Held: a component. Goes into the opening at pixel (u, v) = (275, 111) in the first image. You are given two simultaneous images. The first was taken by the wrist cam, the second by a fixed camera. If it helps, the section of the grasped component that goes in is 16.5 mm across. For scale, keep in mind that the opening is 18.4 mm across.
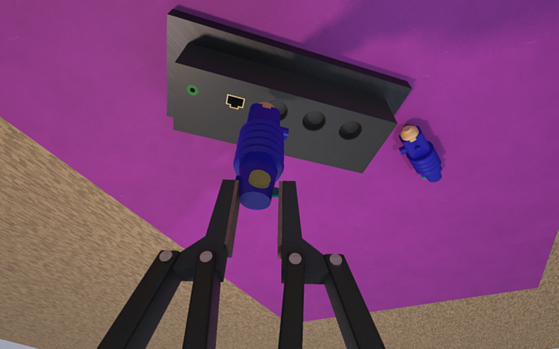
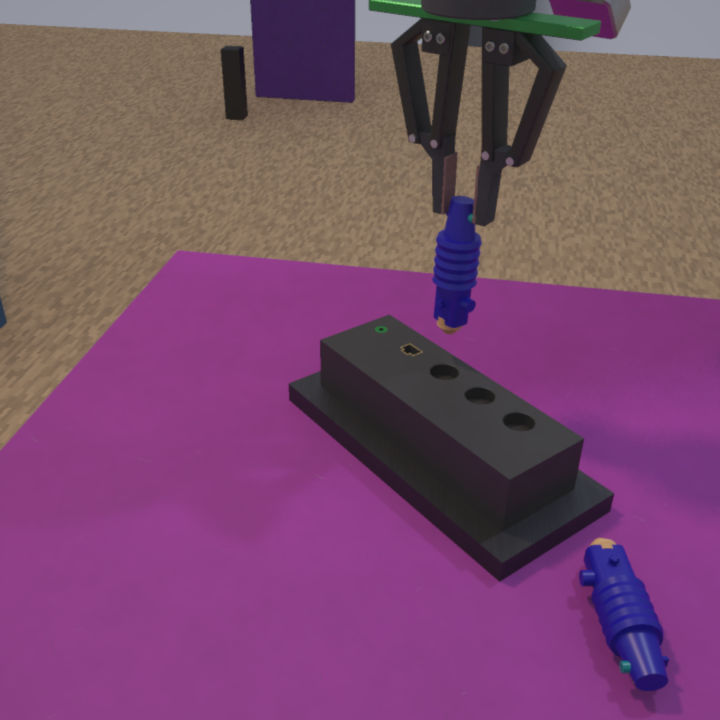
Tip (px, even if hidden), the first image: [264, 108]
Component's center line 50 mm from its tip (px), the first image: [260, 152]
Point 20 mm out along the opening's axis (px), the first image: [275, 126]
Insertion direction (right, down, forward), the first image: [0.02, -0.70, 0.71]
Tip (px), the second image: [449, 331]
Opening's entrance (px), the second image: [444, 371]
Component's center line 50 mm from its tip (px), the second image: [456, 259]
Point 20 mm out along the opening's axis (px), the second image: [446, 344]
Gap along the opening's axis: 20 mm
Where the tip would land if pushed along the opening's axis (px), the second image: [447, 358]
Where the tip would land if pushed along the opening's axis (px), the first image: [266, 94]

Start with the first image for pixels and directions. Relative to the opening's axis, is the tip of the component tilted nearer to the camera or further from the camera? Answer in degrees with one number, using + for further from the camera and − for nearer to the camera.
2

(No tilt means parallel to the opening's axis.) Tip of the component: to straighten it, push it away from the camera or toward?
Toward

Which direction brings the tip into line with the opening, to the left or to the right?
Right

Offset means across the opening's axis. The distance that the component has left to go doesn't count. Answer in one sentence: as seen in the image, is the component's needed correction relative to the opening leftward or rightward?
Its needed correction is rightward.

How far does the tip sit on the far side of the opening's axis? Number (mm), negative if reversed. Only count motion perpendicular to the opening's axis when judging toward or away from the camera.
-14

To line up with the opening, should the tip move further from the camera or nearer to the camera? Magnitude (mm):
Further, 14 mm

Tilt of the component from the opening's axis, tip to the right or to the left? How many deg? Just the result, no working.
0°
